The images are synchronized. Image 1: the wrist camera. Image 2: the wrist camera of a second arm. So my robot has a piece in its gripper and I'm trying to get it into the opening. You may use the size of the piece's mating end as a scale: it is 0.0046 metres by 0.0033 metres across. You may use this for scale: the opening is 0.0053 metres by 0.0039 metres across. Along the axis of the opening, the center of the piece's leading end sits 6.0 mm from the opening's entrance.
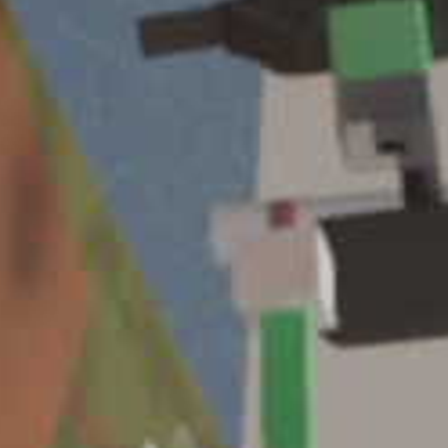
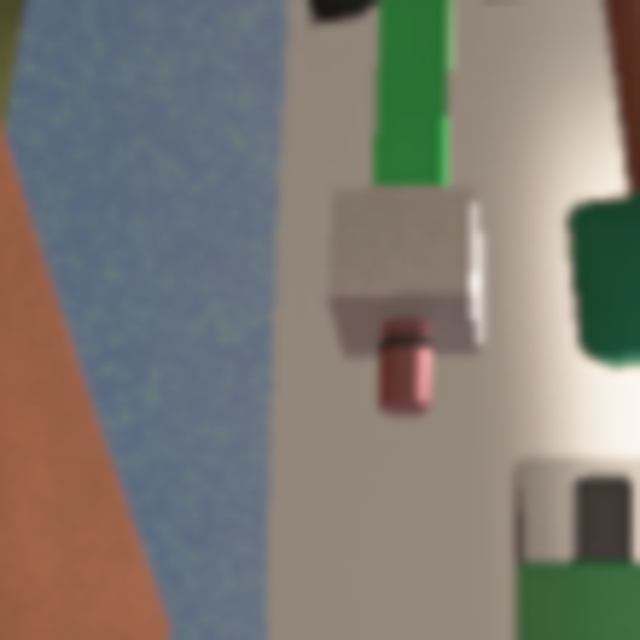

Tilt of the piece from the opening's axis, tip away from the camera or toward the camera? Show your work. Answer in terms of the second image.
Tip at [404, 408]
30 mm back along its center line: [411, 120]
If it were straight, that would be at [415, 114]
The difference has a component of 5.9 px away from the camera
At about 5.4 px/mm, that's 5.9 / 5.4 = 1.1 mm
Its rear end leans asin(1.1 / 30) = 2° that way, so its tip points toward the camera
=> Toward

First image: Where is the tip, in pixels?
[282, 203]

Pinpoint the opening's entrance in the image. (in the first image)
[390, 147]

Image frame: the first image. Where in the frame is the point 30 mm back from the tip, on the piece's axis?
[285, 383]

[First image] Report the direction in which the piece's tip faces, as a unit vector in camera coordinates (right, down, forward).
[-0.01, -0.94, 0.33]

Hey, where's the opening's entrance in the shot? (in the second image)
[604, 482]

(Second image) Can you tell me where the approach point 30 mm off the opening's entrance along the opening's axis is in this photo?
[602, 181]

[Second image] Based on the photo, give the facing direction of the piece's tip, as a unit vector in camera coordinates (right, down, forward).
[0.02, 0.95, -0.31]

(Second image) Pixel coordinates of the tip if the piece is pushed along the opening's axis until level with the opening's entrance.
[401, 472]

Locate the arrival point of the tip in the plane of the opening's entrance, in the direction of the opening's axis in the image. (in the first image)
[281, 171]

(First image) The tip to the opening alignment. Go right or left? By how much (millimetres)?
Right, 17.1 mm

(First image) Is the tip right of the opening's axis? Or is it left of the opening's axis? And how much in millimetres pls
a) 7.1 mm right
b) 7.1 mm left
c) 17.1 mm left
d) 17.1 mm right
c
